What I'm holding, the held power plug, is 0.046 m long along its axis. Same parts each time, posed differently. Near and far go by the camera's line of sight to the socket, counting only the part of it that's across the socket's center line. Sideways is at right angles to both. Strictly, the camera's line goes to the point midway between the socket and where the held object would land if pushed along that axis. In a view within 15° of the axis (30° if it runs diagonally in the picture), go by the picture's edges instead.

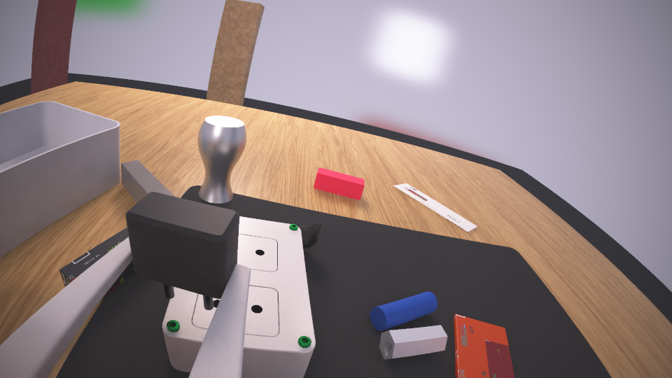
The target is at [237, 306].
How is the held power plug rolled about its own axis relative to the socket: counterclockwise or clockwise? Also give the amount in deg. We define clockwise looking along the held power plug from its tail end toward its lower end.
Clockwise, 10°

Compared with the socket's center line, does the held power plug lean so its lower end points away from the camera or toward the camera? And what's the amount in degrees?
Toward, 1°

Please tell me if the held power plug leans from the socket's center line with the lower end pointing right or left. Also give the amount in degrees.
Right, 2°
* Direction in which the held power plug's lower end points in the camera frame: [-0.21, 0.90, 0.39]

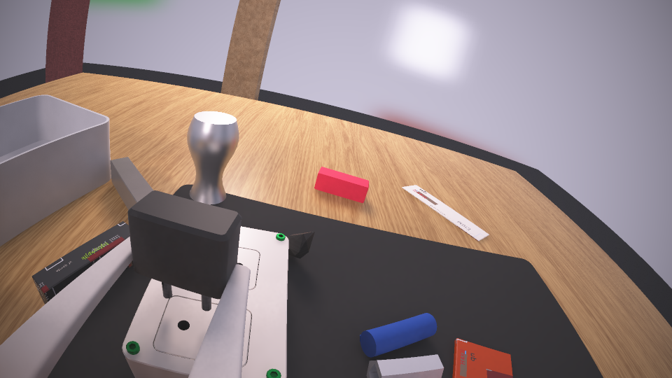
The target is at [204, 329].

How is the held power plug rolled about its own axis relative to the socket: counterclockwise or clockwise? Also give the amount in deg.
Clockwise, 7°

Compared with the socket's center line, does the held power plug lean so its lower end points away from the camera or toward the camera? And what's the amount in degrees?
Toward, 5°

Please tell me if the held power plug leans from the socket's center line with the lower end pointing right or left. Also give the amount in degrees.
Left, 1°
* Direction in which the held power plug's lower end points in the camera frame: [-0.24, 0.90, 0.35]

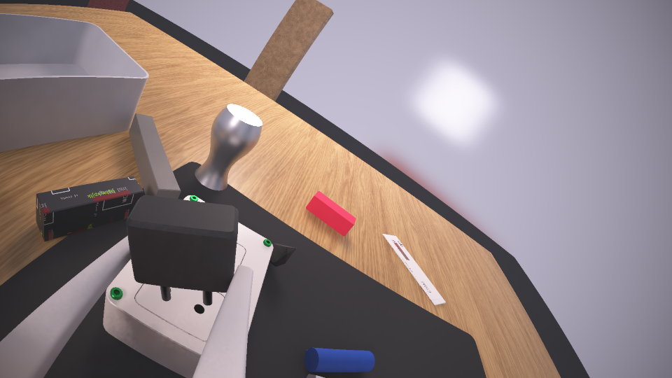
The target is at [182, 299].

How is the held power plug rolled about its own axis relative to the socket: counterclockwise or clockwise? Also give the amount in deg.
Counterclockwise, 15°

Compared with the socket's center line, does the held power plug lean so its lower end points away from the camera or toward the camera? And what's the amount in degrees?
Toward, 1°

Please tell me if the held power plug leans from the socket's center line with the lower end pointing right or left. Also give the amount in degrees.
Right, 20°
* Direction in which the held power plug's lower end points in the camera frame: [-0.26, 0.88, 0.39]

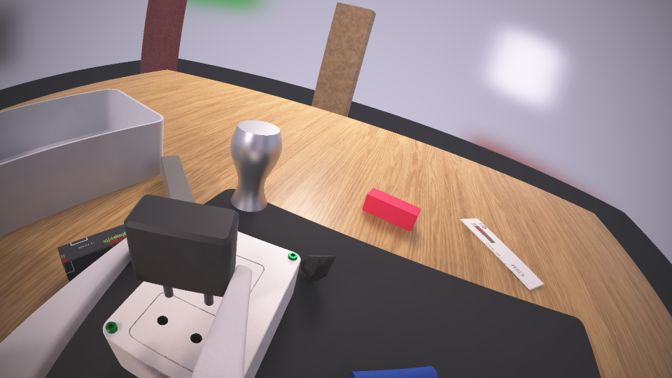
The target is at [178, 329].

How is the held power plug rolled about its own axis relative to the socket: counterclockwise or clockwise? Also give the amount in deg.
Counterclockwise, 18°

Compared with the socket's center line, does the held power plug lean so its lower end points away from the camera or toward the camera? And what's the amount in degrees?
0°

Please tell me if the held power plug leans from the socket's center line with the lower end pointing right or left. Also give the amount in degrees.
0°
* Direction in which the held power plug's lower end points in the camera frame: [-0.24, 0.86, 0.45]

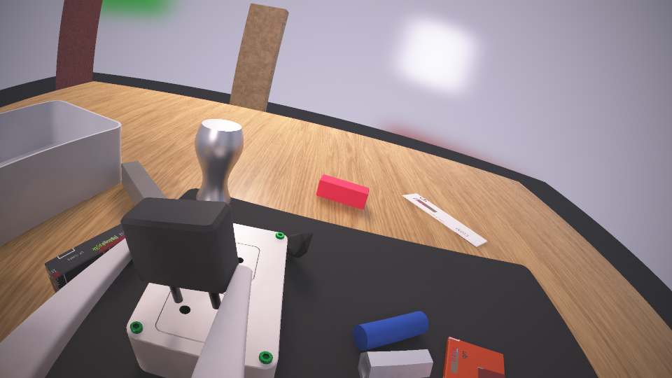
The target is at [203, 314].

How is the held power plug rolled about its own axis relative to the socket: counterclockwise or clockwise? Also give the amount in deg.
Clockwise, 5°

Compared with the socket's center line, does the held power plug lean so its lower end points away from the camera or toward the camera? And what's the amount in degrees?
Toward, 5°

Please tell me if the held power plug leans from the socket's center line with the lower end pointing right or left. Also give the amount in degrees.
Right, 11°
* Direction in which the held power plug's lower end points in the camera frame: [-0.04, 0.92, 0.39]

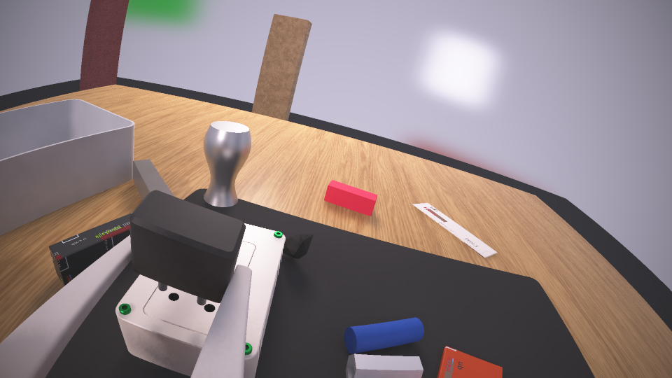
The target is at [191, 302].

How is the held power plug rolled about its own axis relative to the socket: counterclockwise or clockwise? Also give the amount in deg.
Counterclockwise, 3°

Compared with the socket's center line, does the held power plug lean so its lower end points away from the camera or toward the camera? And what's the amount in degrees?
Away, 9°

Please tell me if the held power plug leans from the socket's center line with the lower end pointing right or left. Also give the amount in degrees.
Left, 5°
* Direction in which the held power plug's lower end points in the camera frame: [-0.39, 0.80, 0.45]
